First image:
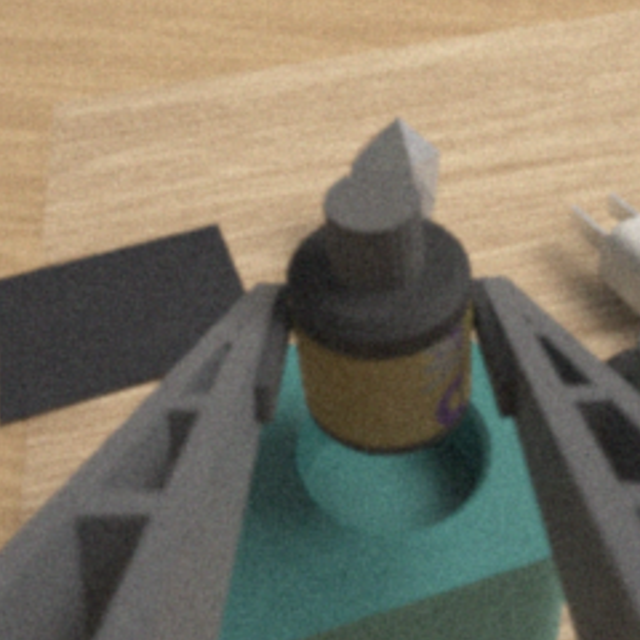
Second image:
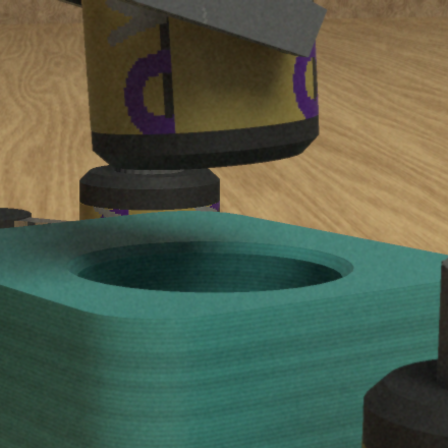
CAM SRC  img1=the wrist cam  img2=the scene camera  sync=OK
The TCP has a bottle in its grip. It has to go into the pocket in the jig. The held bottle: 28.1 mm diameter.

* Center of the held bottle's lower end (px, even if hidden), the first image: (387, 391)
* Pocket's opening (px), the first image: (389, 442)
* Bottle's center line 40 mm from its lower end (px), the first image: (372, 210)
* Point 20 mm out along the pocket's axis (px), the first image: (386, 362)
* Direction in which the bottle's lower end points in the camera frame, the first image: [0.10, 0.81, 0.57]
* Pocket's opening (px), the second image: (208, 264)
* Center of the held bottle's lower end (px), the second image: (205, 157)
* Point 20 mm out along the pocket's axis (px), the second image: (209, 107)
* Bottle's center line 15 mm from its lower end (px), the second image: (198, 36)
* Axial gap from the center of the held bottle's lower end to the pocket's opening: 13.7 mm
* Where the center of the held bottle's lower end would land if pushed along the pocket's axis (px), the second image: (204, 265)
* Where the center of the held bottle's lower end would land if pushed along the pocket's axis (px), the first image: (389, 445)
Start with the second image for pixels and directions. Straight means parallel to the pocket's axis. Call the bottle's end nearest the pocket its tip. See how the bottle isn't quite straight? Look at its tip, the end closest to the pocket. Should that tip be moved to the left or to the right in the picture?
Left
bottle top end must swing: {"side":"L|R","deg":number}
{"side":"R","deg":4}
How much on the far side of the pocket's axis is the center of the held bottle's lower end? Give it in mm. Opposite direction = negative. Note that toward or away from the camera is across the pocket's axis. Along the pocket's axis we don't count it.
-0.2
